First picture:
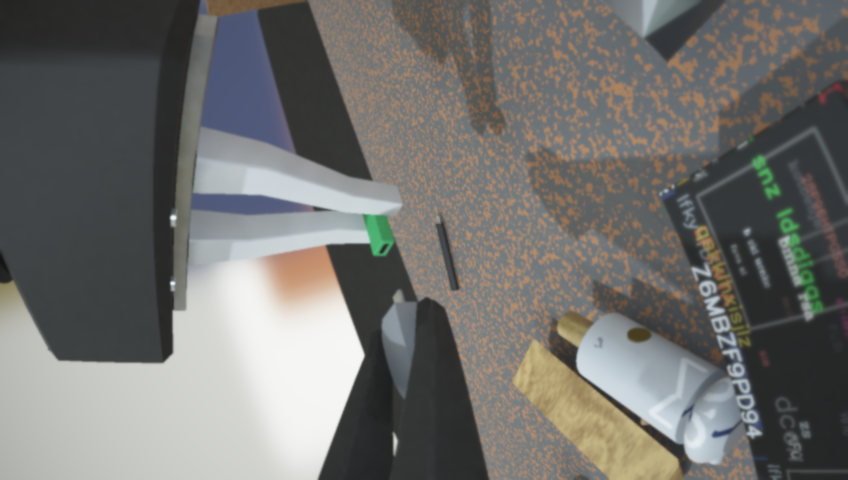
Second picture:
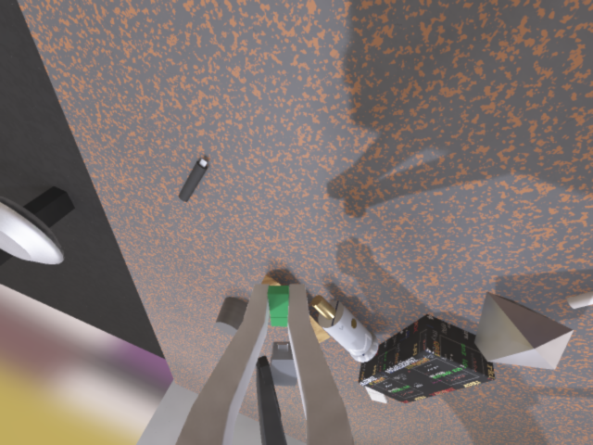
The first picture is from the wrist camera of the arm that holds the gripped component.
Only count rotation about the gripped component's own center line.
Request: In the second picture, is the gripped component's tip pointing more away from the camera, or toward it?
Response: toward

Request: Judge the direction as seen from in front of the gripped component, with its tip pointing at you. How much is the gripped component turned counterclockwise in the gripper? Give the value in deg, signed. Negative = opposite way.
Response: -23

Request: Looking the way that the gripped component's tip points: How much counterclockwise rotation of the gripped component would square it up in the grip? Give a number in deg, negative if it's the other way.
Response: -23

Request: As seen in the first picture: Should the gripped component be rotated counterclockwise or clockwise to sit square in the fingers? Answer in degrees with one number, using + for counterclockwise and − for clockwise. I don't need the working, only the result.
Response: -23
